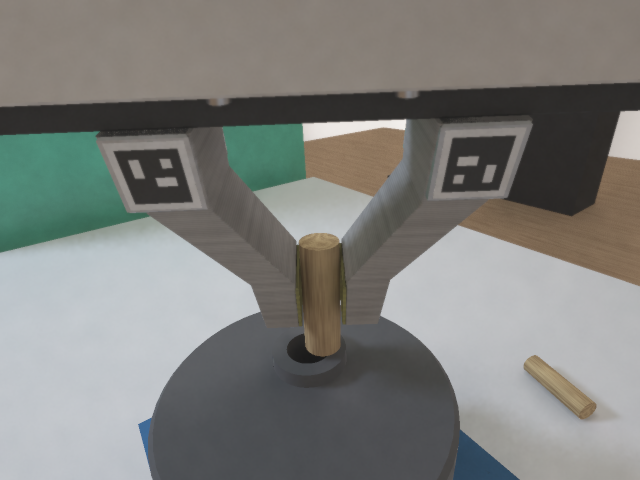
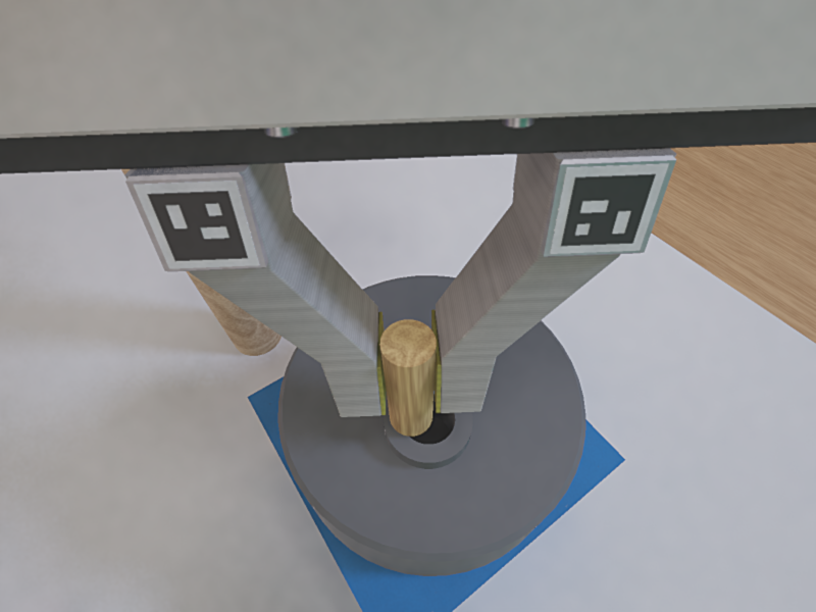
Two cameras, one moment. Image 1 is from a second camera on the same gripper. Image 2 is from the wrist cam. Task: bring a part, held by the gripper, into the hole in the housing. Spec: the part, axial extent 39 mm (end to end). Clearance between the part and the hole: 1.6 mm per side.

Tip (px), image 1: (323, 343)
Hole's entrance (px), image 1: (309, 347)
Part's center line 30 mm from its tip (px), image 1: (320, 266)
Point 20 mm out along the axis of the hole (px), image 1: (305, 298)
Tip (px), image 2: (411, 415)
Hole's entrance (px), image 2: (428, 418)
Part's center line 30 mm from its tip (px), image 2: (408, 362)
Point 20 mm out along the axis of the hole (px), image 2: (430, 385)
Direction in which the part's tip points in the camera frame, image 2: [0.02, 0.59, 0.80]
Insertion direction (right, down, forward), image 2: [0.01, 0.59, 0.80]
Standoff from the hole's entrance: 1.5 mm
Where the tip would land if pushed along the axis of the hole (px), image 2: (411, 417)
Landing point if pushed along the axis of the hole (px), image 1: (323, 347)
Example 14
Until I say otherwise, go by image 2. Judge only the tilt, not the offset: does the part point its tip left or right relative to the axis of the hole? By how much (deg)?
Right, 1°
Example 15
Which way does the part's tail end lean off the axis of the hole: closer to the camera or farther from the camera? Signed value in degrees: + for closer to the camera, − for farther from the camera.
0
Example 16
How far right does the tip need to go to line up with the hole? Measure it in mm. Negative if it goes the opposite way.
4.9
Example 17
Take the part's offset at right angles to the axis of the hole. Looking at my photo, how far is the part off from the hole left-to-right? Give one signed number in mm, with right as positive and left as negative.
-4.9 mm
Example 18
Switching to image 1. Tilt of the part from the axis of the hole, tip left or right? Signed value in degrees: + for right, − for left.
-1
